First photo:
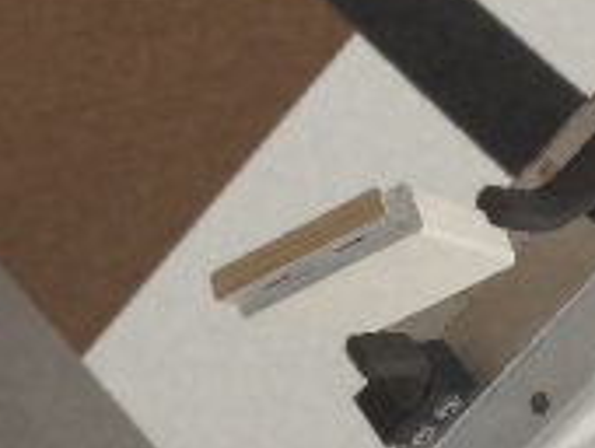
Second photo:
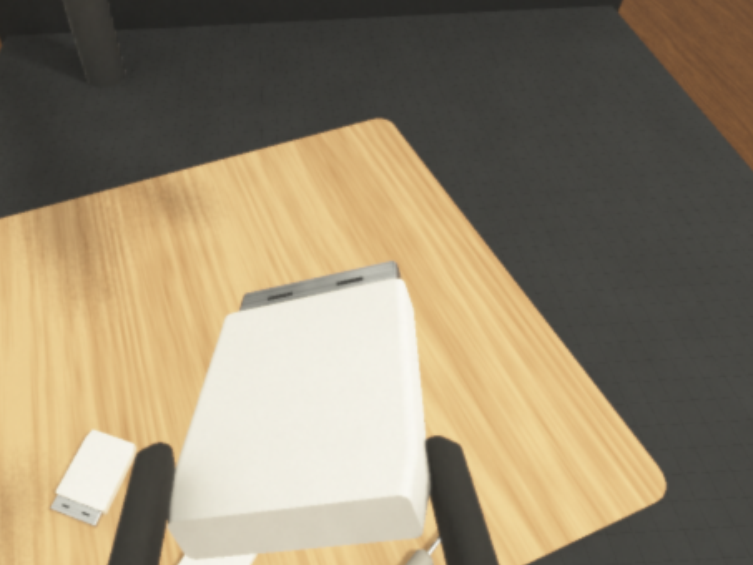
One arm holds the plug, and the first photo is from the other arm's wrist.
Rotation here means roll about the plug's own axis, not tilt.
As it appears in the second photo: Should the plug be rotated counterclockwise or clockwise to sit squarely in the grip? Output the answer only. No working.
Clockwise
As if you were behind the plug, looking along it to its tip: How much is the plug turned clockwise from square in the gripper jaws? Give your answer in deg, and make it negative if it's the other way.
-18.5
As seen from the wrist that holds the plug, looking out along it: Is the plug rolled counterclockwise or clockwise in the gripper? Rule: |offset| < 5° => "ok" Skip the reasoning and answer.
Counterclockwise
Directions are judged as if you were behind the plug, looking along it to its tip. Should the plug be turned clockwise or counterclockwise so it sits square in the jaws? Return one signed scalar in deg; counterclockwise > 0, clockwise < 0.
-18.5
